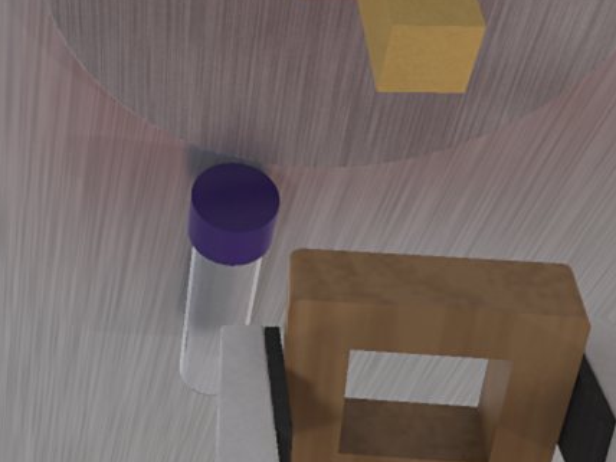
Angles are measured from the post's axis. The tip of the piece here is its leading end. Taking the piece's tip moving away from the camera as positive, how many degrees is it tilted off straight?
13.6°
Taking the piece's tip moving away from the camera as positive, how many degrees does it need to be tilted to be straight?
-13.6°
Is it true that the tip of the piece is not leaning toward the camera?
Yes
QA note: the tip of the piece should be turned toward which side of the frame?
Left
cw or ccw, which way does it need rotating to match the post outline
cw
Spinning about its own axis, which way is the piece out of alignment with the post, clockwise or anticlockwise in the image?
It's out anticlockwise.
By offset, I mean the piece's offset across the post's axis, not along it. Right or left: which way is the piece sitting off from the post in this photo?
left
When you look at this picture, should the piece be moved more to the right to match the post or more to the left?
right
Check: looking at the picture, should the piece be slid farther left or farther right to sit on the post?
Farther right
